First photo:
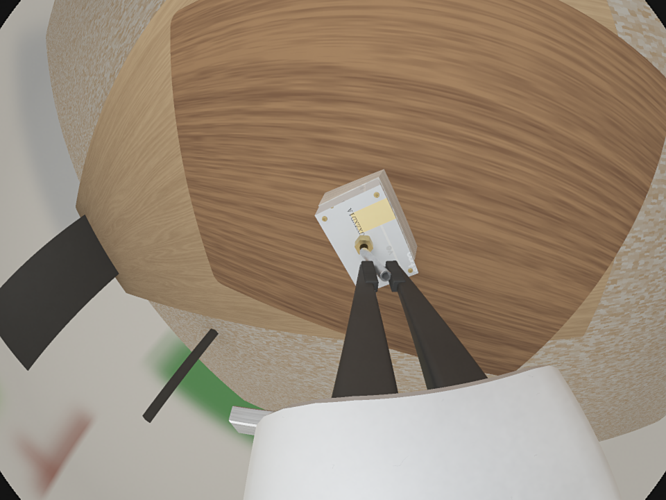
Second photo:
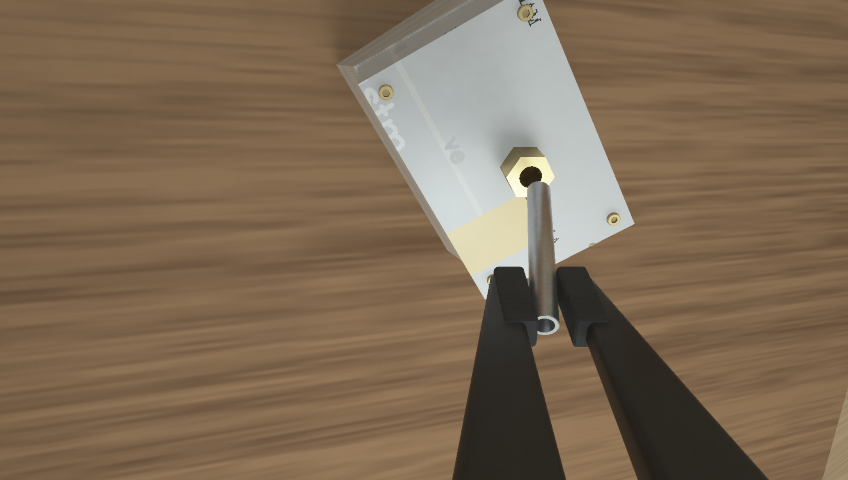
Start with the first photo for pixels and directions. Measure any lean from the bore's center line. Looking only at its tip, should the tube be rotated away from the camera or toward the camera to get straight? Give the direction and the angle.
Toward the camera, 13.0°
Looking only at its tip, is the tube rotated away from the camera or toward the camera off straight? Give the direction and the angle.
Away from the camera, 13.0°
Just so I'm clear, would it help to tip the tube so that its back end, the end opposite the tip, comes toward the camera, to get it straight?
No
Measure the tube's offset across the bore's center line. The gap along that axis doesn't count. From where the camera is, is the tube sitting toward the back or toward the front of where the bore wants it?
front
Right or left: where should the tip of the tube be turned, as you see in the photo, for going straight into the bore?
right
